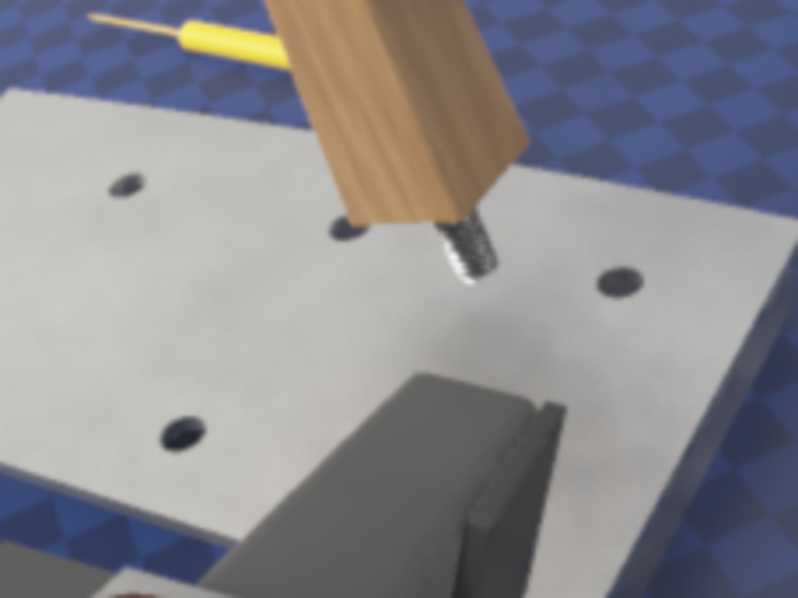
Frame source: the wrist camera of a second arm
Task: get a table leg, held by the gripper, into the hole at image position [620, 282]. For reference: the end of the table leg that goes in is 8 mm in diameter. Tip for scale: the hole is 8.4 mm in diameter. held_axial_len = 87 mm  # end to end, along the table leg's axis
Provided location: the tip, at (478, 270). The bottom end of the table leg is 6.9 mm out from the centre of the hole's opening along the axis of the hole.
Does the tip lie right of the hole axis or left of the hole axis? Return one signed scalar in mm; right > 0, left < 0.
-24
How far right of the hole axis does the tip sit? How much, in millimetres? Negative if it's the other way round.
-24
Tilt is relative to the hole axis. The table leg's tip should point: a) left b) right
a
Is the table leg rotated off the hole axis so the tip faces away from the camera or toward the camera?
toward
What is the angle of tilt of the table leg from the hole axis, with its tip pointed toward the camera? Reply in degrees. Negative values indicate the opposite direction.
9
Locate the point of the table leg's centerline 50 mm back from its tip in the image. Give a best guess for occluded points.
(368, 13)
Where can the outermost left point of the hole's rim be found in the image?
(596, 286)
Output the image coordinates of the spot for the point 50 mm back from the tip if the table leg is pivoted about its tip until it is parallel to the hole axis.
(428, 18)
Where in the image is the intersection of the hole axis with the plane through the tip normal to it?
(616, 251)
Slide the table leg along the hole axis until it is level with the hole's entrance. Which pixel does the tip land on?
(484, 300)
